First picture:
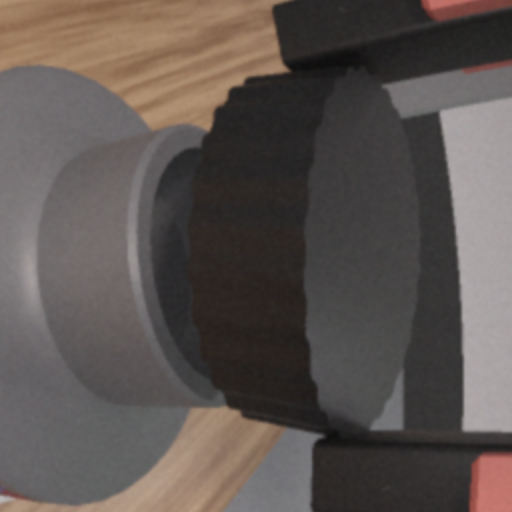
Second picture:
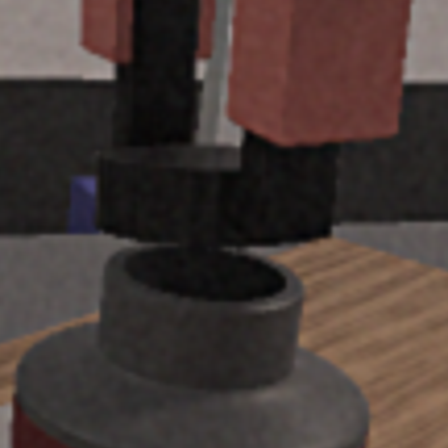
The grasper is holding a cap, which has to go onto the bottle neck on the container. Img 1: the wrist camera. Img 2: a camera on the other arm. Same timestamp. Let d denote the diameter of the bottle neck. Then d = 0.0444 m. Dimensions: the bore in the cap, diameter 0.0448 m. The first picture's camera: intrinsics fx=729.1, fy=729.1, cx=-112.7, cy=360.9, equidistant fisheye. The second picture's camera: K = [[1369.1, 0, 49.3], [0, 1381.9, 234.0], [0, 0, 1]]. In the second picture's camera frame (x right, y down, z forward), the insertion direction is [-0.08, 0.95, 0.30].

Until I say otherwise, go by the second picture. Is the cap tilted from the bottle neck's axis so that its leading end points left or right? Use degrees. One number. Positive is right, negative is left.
5

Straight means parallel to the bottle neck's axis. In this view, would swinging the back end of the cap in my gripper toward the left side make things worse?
Yes

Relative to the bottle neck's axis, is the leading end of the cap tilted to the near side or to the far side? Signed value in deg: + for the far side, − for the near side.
-8

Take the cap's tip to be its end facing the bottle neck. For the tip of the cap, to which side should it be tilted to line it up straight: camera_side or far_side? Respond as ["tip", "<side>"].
["tip", "far_side"]

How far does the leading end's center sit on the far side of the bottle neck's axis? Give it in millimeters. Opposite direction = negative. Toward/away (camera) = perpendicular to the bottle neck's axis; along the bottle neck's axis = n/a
-1

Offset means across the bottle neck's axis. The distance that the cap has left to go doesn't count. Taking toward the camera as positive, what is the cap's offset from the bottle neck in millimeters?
1 mm
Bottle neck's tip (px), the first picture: [218, 263]
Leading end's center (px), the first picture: [277, 248]
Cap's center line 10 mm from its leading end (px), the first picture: [339, 252]
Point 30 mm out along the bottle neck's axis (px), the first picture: [400, 241]
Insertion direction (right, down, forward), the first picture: [-0.55, 0.02, 0.84]
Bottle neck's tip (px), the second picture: [204, 272]
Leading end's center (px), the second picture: [210, 228]
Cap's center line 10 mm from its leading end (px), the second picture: [211, 182]
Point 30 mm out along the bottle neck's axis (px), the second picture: [219, 138]
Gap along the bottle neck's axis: 10 mm
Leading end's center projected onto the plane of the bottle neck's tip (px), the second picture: [205, 274]
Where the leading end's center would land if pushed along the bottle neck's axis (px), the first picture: [219, 256]
